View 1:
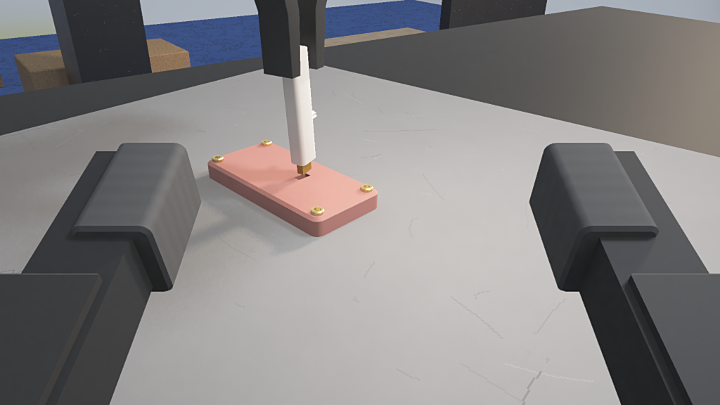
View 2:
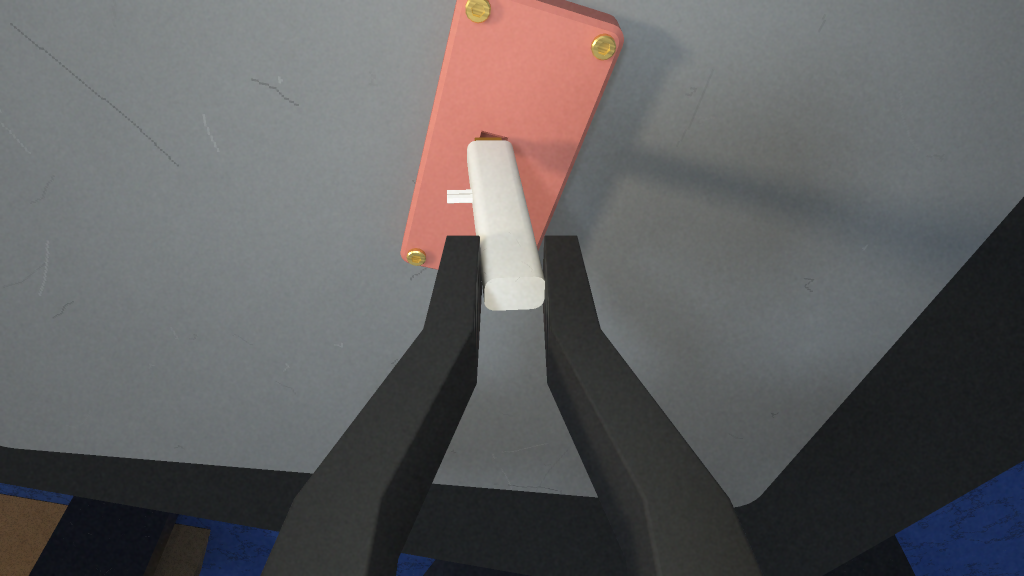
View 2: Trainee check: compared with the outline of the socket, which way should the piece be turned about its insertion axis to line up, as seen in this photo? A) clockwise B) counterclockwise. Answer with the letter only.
A
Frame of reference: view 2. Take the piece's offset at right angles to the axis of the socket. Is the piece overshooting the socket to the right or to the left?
left
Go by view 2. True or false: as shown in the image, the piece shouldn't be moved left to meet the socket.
True
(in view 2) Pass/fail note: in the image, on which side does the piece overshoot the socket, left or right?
Left
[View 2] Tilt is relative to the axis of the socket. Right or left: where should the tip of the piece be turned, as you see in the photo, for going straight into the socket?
right
